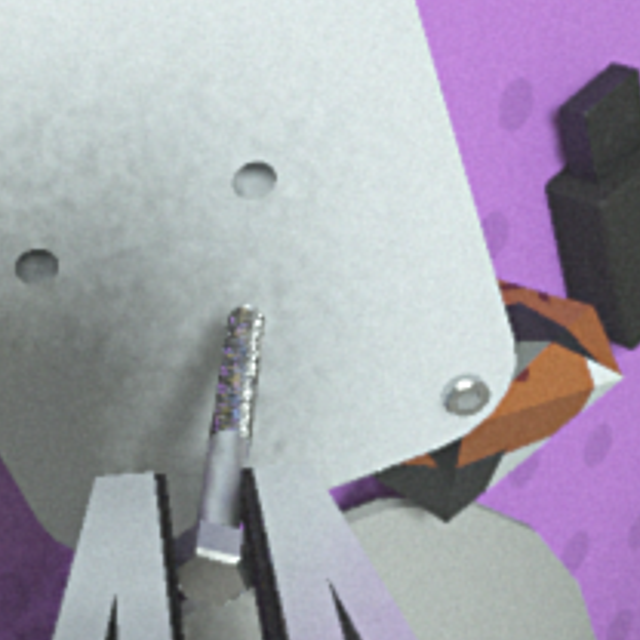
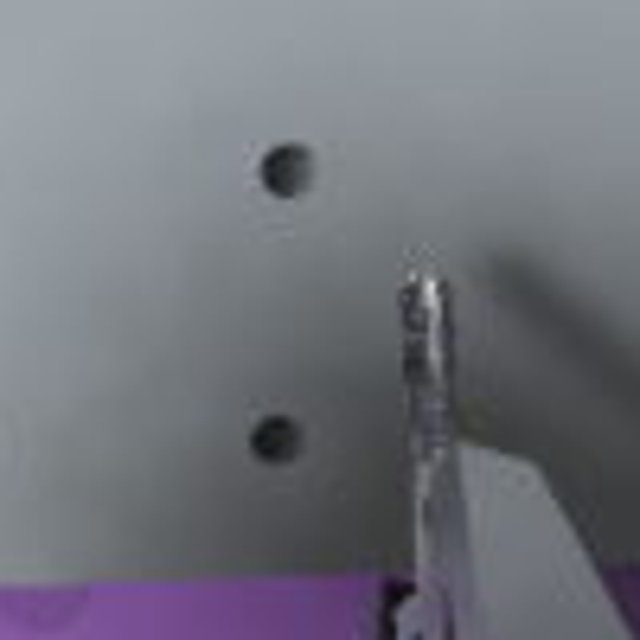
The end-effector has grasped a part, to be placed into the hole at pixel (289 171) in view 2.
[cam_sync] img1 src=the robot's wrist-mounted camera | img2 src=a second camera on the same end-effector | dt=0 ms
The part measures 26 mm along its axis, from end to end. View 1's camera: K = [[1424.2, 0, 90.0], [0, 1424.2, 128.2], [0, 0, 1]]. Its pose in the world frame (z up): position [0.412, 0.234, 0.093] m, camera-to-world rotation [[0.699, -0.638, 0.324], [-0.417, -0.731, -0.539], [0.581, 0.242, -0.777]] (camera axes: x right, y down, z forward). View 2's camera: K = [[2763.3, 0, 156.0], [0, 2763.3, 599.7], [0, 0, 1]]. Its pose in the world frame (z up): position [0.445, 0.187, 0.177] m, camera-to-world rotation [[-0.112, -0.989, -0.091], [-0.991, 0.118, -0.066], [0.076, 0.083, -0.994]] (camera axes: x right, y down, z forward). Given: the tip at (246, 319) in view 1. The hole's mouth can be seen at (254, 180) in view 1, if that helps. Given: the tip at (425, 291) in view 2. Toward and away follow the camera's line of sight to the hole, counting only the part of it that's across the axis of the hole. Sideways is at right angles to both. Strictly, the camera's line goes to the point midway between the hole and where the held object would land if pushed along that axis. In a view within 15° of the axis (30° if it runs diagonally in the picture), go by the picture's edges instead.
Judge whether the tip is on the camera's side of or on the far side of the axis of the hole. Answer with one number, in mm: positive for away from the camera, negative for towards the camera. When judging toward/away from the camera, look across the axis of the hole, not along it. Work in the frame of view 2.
6.7
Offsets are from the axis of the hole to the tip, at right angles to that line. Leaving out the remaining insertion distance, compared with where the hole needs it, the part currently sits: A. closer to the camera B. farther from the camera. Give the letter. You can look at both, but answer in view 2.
B
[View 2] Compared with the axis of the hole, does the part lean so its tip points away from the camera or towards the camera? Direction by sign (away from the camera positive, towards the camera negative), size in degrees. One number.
-15
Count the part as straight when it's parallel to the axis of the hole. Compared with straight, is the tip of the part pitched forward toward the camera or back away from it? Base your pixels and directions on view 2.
The tip is pitched forward toward the camera.
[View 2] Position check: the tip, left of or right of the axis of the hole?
right
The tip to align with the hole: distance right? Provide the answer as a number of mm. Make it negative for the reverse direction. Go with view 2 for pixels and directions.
-5.5
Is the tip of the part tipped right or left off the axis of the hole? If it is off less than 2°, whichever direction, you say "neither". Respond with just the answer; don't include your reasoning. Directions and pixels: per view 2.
right
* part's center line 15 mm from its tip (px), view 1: (227, 456)
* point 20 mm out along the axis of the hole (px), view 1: (322, 338)
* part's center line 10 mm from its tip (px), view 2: (433, 421)
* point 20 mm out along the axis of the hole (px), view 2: (334, 339)
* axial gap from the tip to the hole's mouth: 6.7 mm
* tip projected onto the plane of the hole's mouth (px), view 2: (407, 237)
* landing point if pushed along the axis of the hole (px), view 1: (228, 269)
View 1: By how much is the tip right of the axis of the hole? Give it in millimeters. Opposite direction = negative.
-4.6
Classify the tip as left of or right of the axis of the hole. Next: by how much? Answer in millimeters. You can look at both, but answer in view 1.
4.6 mm left
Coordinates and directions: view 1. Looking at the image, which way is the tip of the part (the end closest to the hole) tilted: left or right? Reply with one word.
right
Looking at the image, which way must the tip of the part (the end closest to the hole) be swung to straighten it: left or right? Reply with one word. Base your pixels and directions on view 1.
left
